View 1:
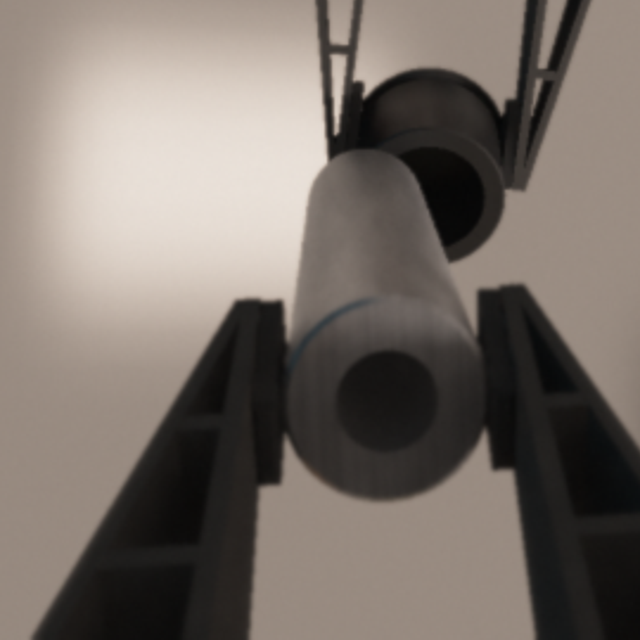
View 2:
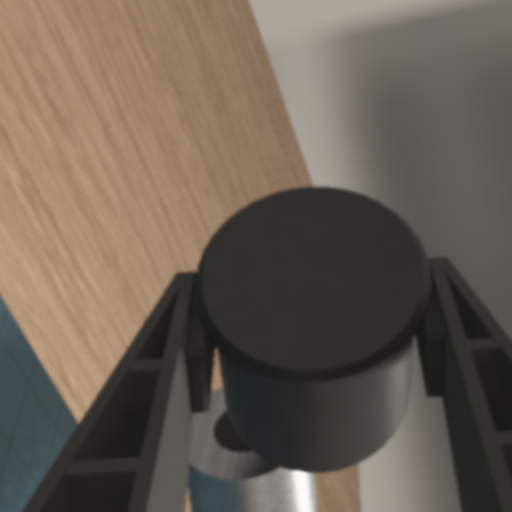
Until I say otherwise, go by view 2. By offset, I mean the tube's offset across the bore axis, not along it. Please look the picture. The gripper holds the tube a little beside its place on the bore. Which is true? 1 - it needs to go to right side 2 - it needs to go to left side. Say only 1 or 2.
1

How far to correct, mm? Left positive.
-10.1 mm

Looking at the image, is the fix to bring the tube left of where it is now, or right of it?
The fix is to bring it right.

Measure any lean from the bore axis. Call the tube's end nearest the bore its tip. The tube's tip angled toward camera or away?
away

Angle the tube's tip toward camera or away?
toward
